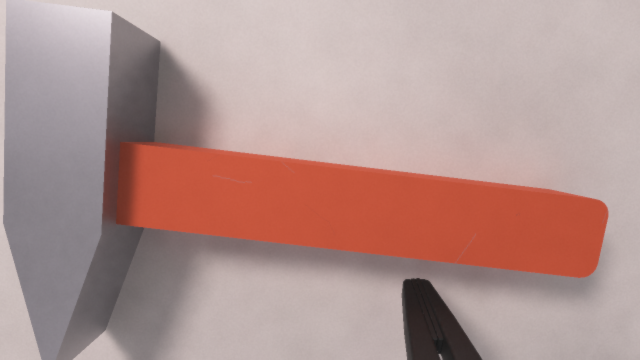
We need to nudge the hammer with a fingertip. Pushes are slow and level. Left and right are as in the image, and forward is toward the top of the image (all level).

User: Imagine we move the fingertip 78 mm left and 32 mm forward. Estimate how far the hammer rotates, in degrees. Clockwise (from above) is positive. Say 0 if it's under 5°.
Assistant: -17

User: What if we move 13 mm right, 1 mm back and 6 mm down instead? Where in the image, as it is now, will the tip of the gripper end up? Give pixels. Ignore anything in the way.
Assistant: (445, 280)
